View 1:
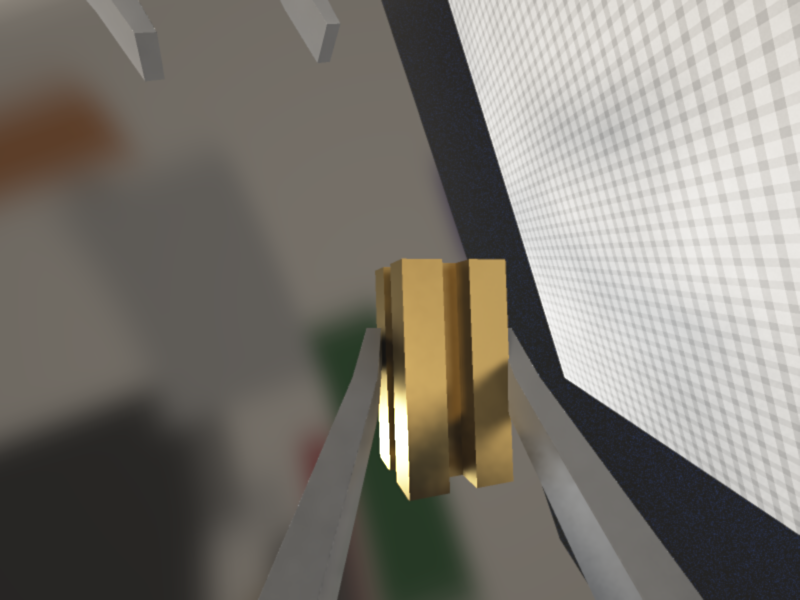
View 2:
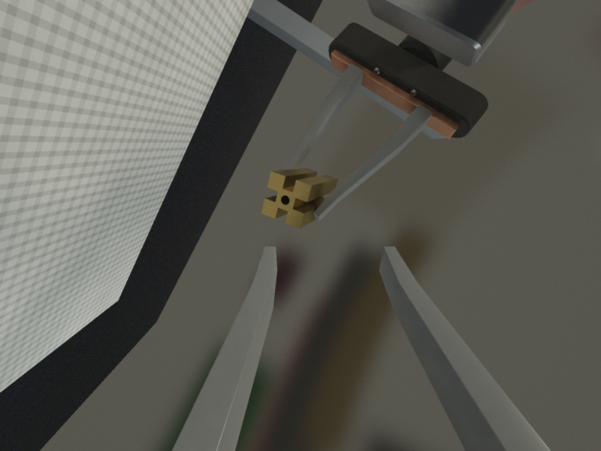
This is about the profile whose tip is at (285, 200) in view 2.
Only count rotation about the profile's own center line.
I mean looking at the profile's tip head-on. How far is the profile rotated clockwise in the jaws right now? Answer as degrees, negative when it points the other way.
-17
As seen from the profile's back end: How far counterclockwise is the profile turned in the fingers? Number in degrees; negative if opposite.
-17
